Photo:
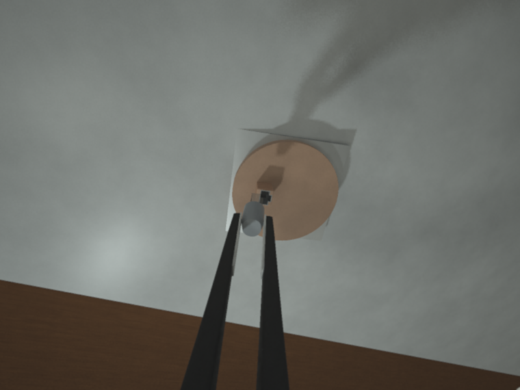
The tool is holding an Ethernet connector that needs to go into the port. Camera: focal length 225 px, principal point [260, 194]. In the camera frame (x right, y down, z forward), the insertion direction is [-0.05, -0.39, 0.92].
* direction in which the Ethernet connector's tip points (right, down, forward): [0.06, -0.50, 0.86]
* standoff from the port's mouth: 18.5 mm
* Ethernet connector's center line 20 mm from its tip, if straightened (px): [256, 211]

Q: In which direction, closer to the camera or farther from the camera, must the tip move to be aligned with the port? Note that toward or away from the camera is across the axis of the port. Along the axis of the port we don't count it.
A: farther

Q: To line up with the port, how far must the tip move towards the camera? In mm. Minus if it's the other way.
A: -7.3
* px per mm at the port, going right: 1.2
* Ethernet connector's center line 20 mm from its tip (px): [253, 215]
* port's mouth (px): [264, 197]
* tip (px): [255, 199]
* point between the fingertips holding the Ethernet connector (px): [252, 218]
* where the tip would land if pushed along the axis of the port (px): [255, 190]

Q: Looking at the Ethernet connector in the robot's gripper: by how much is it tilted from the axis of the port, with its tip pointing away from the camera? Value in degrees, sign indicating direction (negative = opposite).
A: -7
